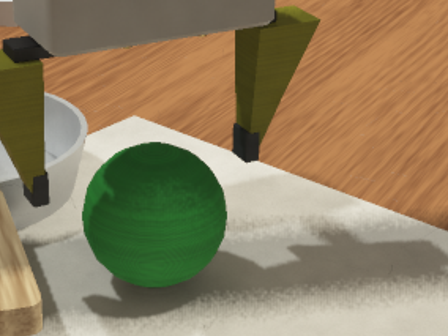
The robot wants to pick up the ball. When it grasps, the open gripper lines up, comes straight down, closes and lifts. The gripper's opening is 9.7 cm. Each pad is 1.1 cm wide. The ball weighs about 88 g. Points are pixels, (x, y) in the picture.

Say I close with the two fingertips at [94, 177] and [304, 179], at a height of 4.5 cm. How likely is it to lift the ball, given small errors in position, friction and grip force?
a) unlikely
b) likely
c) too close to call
c
